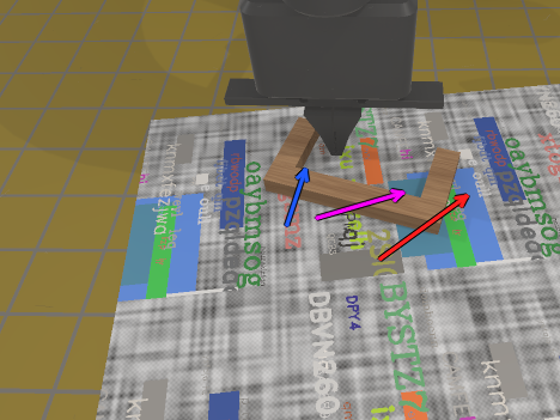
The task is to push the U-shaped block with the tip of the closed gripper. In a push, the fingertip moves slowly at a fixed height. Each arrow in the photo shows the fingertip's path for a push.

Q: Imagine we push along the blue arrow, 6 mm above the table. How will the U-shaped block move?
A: It slides, and turns clockwise by about 20° (seen from above).
